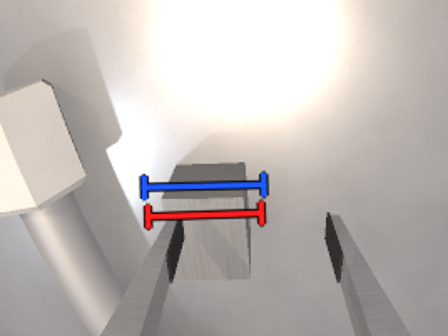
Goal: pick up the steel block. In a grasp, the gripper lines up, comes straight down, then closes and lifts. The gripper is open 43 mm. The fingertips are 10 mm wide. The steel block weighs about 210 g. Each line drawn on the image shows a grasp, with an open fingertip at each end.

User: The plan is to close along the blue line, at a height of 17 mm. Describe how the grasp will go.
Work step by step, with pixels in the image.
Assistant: Open fingertips: (144, 187) and (263, 184)
Way in: clear.
The fingers overlap it by 11 mm from their tips.
Width at the pads: 26 mm
Once gripped, the pads press on it head-on.
Weight: about 210 g
Center of mass: (211, 220), 16 mm horizontally from the middle of where it's gripped
The pads can hold that.
Answer: It's held firmly, and lifts cleanly.
